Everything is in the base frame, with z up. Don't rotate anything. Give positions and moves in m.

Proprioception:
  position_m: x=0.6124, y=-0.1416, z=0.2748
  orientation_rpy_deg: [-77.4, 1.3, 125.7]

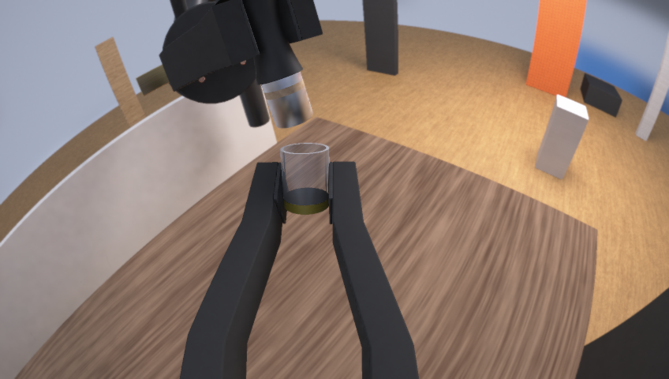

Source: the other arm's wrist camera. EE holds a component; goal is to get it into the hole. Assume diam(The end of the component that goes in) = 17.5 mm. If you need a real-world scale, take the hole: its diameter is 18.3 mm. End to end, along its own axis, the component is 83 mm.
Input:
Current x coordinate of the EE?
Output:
0.6124 m
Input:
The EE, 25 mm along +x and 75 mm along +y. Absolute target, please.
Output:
x=0.6374, y=-0.0666, z=0.2748
